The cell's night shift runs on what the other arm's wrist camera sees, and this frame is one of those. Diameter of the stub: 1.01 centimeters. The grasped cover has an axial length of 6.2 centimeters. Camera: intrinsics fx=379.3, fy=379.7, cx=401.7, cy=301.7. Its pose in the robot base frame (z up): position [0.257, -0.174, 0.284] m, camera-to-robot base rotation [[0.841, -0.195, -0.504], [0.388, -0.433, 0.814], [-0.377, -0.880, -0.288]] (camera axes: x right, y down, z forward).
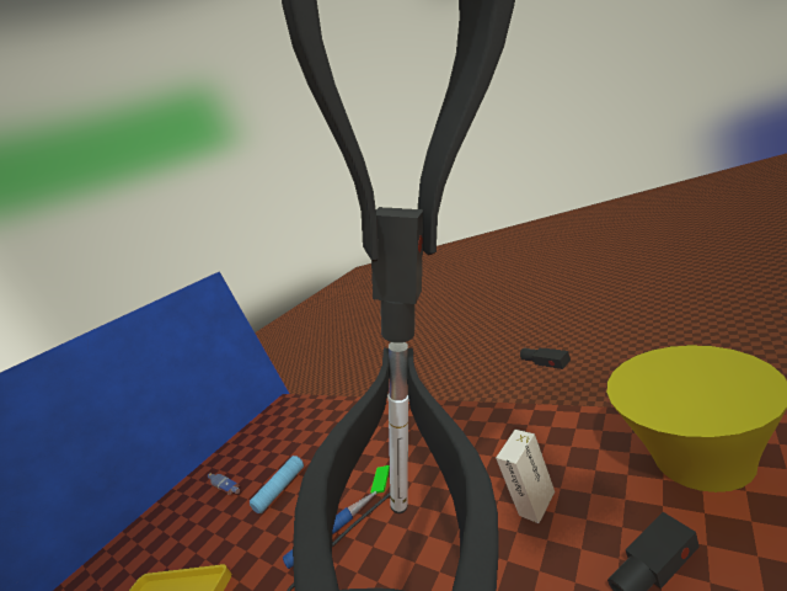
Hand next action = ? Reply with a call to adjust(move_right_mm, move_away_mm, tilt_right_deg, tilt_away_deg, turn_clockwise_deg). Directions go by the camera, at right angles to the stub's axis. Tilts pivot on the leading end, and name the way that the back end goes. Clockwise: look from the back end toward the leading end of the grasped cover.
adjust(0.0, 0.0, 0, 0, 0)

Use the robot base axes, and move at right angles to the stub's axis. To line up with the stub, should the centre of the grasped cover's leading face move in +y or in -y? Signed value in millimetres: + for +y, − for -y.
0.0

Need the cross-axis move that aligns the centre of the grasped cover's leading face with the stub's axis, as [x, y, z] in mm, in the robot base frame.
[0.0, 0.0, 0.0]

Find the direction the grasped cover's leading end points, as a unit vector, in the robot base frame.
[-0.41, 0.00, -0.91]

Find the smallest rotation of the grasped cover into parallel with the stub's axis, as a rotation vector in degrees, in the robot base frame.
[0, 0, 0]
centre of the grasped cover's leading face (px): (398, 334)
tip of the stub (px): (398, 346)
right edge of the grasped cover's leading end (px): (414, 333)
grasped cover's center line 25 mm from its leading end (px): (397, 289)
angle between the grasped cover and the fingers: 0°
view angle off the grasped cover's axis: 57°
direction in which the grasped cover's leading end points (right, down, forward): [0.00, 0.88, 0.47]
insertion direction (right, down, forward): [0.00, 0.88, 0.47]
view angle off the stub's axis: 55°
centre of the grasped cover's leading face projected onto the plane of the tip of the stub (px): (398, 346)
